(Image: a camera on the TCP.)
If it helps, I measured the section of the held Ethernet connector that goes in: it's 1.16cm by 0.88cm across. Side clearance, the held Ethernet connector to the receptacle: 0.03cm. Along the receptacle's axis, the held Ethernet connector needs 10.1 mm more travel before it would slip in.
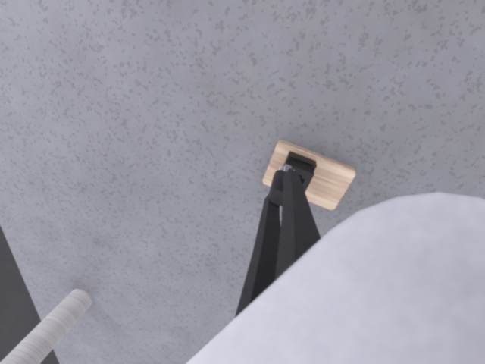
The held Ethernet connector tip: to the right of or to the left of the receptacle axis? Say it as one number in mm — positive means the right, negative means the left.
-9.2
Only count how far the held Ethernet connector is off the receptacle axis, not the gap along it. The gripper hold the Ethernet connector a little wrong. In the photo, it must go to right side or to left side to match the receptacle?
Right side
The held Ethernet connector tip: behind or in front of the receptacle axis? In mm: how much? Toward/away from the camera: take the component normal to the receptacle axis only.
in front, 12.1 mm
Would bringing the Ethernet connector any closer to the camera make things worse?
Yes
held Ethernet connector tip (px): x=286, y=170
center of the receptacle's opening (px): x=296, y=180
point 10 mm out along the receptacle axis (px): x=296, y=185
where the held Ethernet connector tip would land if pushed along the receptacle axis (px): x=286, y=166
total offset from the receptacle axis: 15.2 mm
